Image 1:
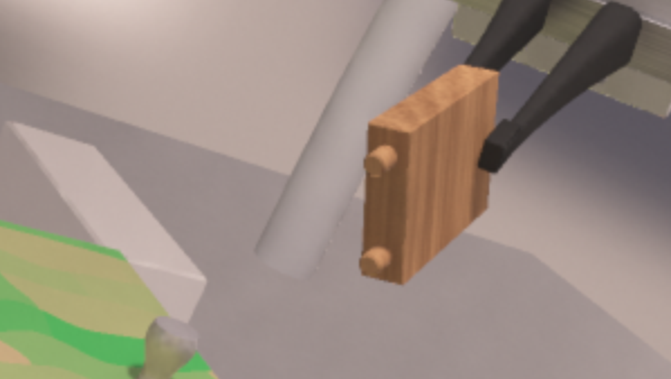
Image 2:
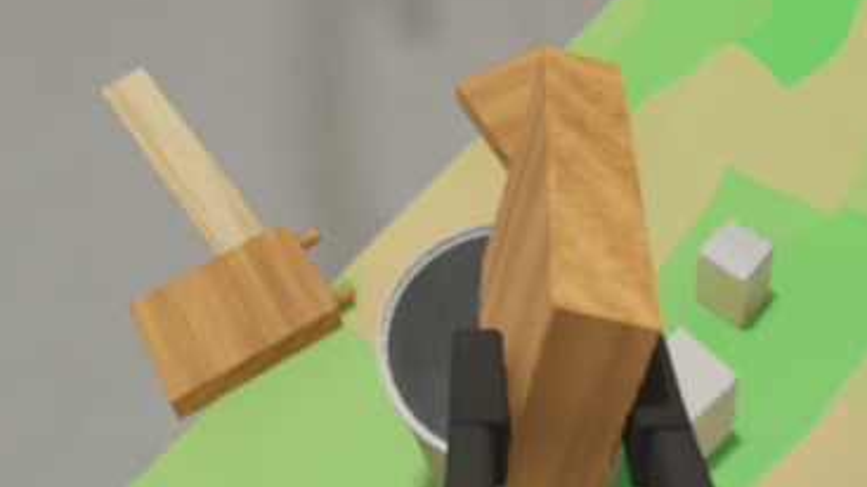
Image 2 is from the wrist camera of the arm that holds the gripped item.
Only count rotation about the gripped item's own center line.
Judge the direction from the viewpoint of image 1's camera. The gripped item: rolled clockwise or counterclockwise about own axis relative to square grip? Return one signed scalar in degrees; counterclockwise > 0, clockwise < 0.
12
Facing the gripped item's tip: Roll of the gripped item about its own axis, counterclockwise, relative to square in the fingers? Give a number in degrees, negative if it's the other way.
12
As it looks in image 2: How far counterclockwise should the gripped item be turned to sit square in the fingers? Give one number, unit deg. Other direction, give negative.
12
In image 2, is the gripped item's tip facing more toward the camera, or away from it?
away
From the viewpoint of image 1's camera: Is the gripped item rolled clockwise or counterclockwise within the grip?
counterclockwise
